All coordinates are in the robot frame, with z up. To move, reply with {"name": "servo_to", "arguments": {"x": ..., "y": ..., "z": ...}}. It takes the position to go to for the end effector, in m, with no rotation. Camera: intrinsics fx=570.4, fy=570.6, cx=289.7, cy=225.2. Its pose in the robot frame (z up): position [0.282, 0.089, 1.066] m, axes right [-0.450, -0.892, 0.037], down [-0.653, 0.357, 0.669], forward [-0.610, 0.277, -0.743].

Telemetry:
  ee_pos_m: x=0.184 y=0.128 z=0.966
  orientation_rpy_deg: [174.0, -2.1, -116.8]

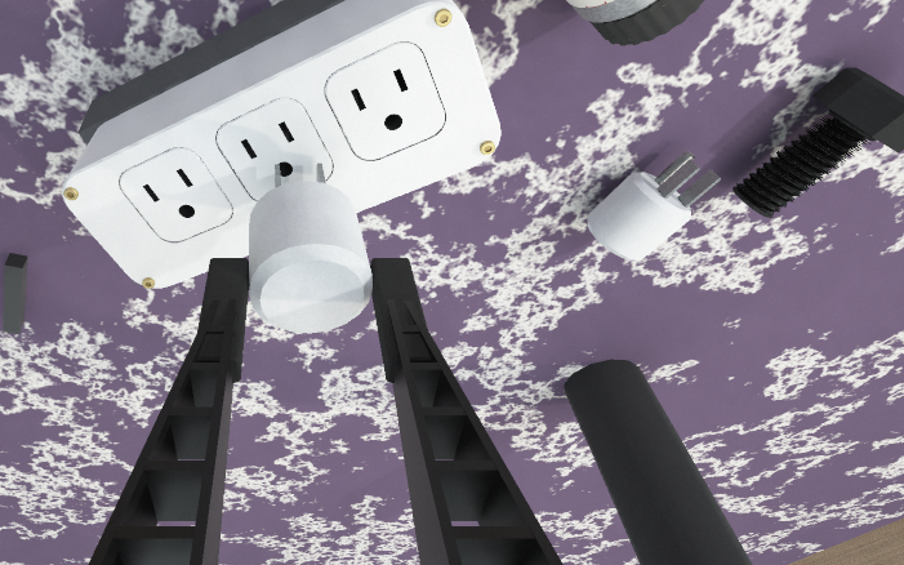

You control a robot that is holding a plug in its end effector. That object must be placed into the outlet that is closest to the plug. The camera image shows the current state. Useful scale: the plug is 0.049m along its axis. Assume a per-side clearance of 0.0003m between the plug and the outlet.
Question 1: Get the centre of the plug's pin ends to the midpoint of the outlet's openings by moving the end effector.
{"name": "servo_to", "arguments": {"x": 0.195, "y": 0.130, "z": 0.962}}
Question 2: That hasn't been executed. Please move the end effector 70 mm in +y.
{"name": "servo_to", "arguments": {"x": 0.184, "y": 0.198, "z": 0.966}}
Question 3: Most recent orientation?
[174.0, -2.1, -116.8]
